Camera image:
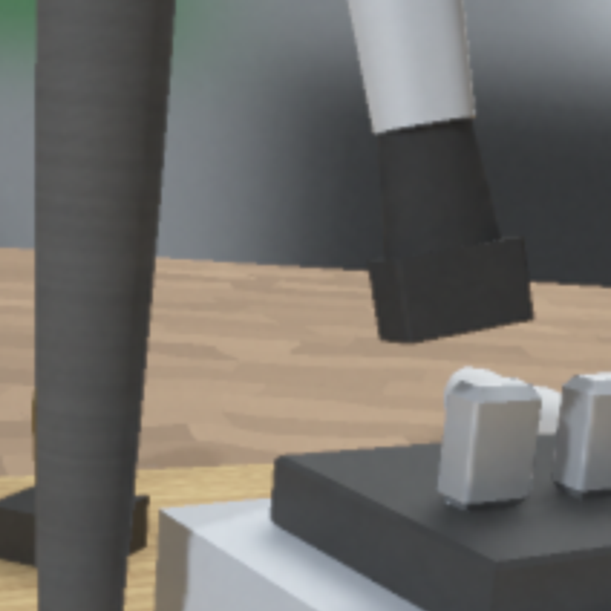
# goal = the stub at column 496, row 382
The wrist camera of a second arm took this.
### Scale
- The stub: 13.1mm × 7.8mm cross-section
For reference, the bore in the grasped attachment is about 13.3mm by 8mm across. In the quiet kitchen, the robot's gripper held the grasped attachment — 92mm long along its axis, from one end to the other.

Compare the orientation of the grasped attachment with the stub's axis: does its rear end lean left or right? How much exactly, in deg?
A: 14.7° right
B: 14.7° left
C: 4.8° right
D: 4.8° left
B

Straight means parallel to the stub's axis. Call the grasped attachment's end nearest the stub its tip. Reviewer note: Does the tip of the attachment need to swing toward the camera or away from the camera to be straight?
The tip needs to swing 3.4° away from the camera.

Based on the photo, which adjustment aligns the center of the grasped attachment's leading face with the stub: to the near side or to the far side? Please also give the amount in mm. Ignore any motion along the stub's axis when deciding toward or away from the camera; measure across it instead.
Unclear from this view: probably between 0.0 mm and 10.0 mm to the far side. I'd look again from closer, or from another side.

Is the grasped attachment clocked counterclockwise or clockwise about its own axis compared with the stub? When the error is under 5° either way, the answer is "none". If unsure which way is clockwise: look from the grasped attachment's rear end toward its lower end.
clockwise

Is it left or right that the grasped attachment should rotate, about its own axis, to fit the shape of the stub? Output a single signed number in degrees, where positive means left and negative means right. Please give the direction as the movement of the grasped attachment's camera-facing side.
-16.7

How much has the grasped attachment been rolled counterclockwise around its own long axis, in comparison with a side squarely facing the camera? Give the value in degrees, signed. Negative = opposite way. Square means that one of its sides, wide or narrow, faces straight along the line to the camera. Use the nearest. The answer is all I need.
20.0
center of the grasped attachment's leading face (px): (455,331)
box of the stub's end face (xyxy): [458, 377, 534, 387]
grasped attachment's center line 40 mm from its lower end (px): (412,46)
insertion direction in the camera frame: [-0.08, 0.96, 0.26]
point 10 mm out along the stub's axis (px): (504,315)
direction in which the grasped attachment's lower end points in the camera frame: [0.17, 0.97, 0.16]
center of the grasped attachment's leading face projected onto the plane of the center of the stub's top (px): (449,386)
